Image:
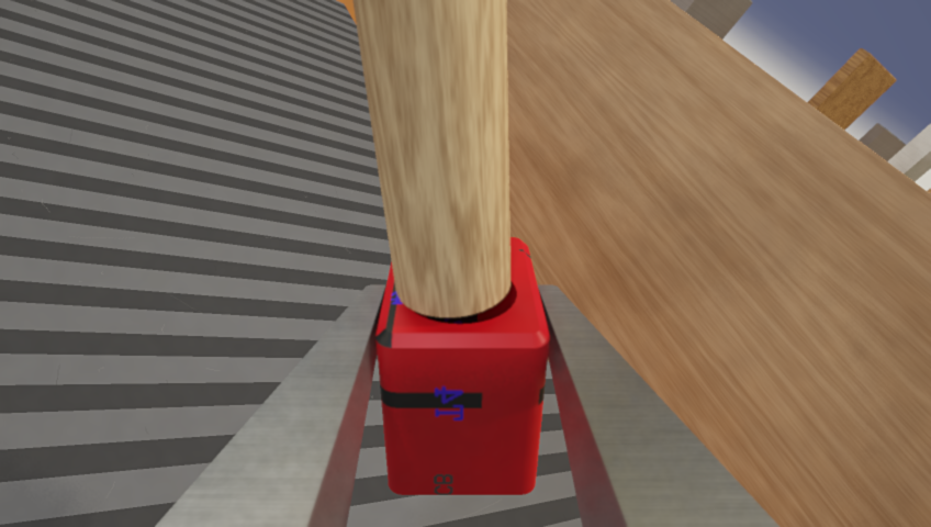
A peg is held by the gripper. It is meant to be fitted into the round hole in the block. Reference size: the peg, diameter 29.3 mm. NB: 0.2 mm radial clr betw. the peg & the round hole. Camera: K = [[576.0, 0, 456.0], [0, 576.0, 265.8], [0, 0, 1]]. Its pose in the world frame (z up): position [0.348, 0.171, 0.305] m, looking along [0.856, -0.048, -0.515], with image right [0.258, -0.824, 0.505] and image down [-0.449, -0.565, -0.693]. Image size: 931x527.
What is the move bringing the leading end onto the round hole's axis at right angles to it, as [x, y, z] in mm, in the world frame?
[1.8, -1.1, 0.7]
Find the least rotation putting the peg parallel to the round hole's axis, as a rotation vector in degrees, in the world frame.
[3, 4, -2]
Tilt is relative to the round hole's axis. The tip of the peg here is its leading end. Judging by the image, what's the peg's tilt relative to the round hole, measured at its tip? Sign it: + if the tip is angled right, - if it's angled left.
4°
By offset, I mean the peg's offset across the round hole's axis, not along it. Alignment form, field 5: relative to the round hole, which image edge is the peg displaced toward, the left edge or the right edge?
Left edge
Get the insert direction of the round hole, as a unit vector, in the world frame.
[0.03, -0.52, -0.86]
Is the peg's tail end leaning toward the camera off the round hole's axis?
yes
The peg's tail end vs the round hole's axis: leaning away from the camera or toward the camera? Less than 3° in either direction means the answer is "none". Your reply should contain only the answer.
toward
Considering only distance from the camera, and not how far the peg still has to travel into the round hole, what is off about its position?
It is too close to the camera
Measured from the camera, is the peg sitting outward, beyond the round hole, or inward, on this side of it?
Inward
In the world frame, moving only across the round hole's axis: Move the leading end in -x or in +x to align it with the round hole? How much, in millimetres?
+x, 2 mm
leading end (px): (453, 281)
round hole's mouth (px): (459, 291)
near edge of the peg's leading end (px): (453, 317)
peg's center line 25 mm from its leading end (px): (445, 192)
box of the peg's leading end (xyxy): [395, 251, 510, 317]
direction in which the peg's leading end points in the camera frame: [0.06, 0.84, 0.54]
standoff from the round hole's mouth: 4 mm
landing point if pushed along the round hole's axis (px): (453, 294)
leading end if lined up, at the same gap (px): (459, 278)
